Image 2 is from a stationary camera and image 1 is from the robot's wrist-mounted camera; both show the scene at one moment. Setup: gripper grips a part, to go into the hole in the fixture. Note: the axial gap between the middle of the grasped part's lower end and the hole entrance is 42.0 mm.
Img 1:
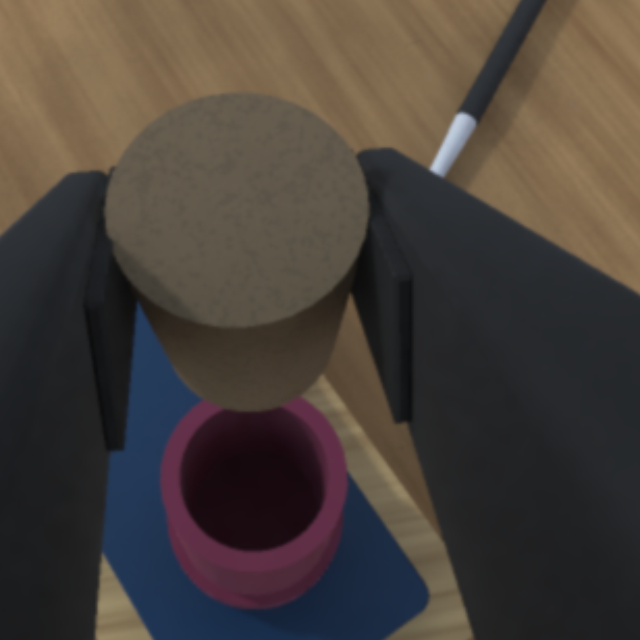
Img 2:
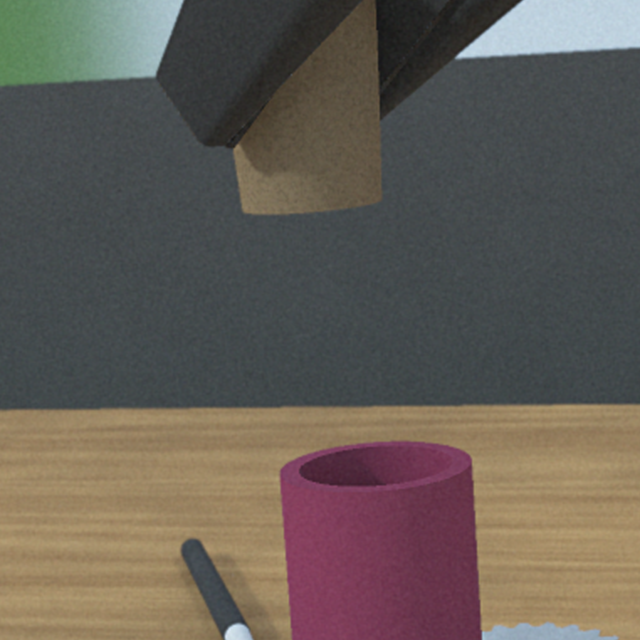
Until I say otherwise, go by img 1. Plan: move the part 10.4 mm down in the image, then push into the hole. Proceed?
Yes. It's already straight, so go ahead.

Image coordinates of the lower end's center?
[250, 328]

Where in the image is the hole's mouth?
[254, 474]

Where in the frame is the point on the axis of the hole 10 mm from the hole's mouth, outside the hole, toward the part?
[254, 461]

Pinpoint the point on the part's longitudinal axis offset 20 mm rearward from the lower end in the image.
[243, 267]

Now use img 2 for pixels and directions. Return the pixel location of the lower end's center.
[312, 204]

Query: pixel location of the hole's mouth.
[375, 465]

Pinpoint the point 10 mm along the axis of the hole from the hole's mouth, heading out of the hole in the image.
[371, 404]

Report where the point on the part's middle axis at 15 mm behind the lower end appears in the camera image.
[304, 111]

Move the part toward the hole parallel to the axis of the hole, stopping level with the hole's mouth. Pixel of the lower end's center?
[330, 457]

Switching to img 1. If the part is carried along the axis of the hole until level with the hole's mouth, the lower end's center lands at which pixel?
[252, 413]
